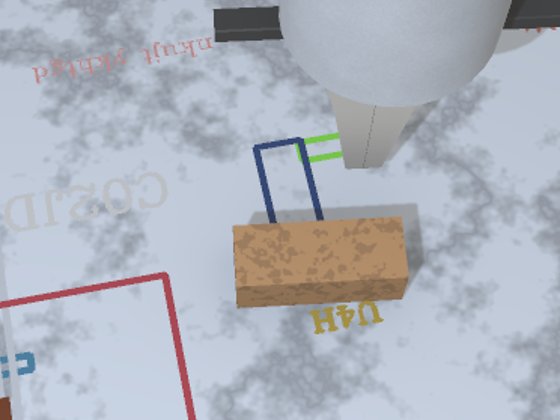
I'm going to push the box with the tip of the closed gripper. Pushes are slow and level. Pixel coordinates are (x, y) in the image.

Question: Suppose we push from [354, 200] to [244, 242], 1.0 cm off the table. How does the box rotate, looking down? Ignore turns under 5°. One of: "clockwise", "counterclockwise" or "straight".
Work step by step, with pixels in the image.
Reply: In the image, it goes mostly left.
The center of mass is at [318, 262].
The push's line passes above the center of mass.
Pushing left, above the center of mass, turns it counterclockwise.
Answer: counterclockwise
